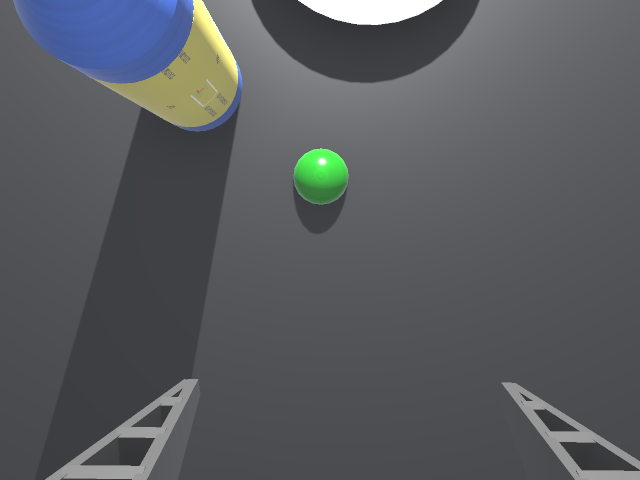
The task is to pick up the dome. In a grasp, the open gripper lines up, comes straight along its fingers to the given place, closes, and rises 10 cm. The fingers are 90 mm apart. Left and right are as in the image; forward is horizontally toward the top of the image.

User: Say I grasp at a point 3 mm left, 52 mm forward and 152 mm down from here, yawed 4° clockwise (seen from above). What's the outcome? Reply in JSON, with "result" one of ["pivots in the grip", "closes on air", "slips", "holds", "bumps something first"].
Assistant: {"result": "closes on air"}
